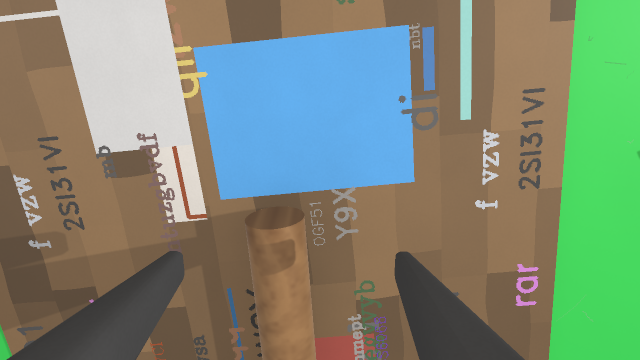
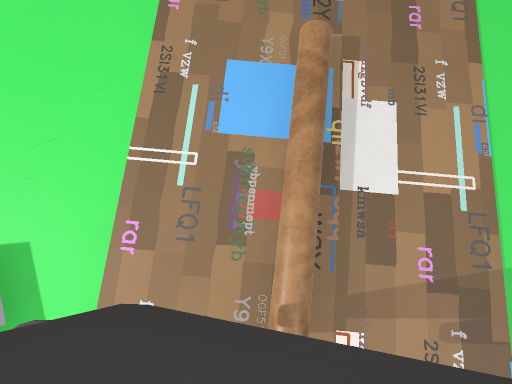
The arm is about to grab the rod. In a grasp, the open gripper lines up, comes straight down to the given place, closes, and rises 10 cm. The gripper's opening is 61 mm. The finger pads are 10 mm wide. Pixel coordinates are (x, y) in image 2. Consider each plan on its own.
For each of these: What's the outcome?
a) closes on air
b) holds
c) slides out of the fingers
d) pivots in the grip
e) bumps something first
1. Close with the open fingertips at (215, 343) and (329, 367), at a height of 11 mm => a
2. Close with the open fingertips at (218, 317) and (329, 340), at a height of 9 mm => b
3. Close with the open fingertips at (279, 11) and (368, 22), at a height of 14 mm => a
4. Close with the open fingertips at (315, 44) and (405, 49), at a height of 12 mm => e
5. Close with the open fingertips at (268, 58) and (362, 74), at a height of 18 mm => c
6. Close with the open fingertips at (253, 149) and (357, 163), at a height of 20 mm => c
